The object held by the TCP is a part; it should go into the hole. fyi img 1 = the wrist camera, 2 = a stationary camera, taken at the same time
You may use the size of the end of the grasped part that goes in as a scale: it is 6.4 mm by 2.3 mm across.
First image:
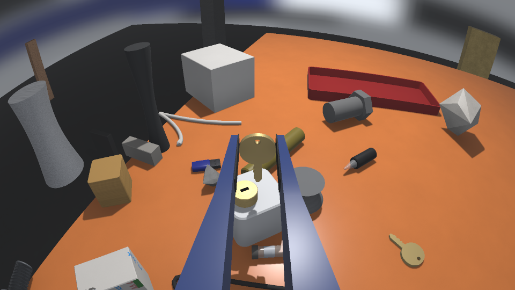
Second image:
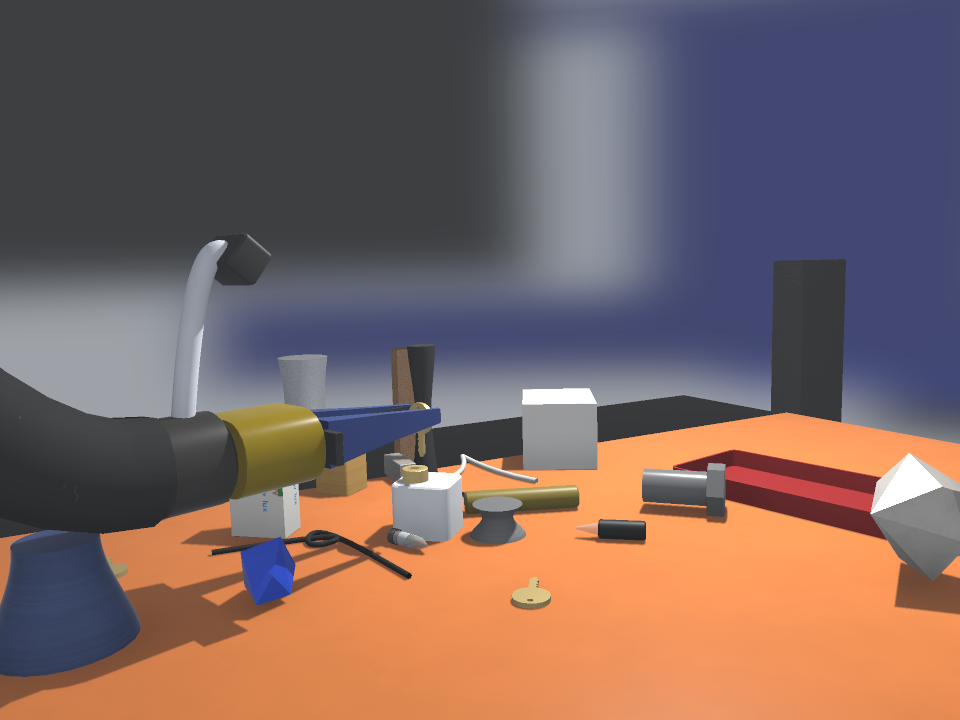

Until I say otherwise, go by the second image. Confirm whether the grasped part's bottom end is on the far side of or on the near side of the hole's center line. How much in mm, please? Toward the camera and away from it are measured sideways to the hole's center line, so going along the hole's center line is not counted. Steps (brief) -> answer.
The second image: tip at (421, 456), hole at (415, 468)
The first image: tip at (257, 181), hole at (244, 189)
Let g be the gap along the axis, d the offset away from the second image's camera, and s the offset to the right in the second image
s ≈ 5.7 mm
In the second image it looks 8.9 mm out along the axis: 0.97 g + 0.25 d = 8.9
In the first image it looks 10.1 mm across the axis (right is positive): -0.69 d + 0.72 s = 10.1
Solving: g = 11.4 mm, d = -8.7 mm
Answer: 8.7 mm to the near side
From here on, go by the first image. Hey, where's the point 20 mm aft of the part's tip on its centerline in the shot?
(257, 161)
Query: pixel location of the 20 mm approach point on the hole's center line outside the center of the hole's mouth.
(243, 171)
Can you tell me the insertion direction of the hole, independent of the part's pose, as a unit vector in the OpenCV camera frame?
[0.00, 0.78, 0.62]
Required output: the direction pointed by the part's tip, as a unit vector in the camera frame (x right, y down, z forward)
[0.00, 0.78, 0.62]
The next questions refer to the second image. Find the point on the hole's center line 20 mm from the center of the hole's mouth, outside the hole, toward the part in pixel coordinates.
(414, 443)
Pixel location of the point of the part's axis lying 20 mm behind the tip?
(420, 431)
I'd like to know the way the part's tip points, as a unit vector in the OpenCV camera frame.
[0.03, 0.99, 0.12]
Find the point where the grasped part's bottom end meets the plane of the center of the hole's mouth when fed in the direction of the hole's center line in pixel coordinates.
(422, 470)
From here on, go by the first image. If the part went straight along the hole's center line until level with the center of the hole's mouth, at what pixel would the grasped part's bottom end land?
(257, 191)
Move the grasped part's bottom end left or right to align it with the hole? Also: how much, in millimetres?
10.2 mm left
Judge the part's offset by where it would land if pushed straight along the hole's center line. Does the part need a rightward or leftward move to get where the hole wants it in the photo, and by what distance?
Leftward, 10.2 mm
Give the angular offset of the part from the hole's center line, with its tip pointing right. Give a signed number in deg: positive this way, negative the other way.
0
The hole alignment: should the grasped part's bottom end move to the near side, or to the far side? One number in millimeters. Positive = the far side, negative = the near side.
1.9
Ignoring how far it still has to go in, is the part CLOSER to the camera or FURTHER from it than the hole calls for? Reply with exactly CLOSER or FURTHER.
CLOSER
